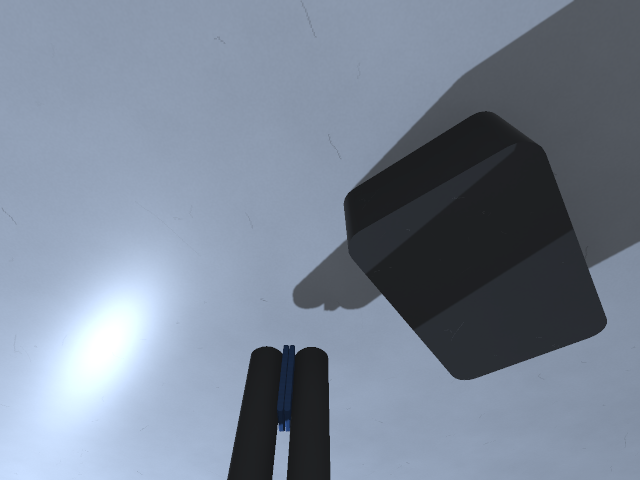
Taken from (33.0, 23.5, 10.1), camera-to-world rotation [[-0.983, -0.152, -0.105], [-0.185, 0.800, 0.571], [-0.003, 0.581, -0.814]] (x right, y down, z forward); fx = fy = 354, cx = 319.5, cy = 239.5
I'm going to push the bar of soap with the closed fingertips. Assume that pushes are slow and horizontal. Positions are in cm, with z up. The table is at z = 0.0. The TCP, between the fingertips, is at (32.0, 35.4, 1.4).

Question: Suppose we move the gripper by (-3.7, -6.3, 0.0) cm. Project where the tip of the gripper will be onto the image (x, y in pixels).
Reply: (439, 244)

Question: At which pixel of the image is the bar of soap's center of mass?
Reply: (473, 265)

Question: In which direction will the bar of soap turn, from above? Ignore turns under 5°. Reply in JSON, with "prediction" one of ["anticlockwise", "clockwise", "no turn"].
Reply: {"prediction": "clockwise"}
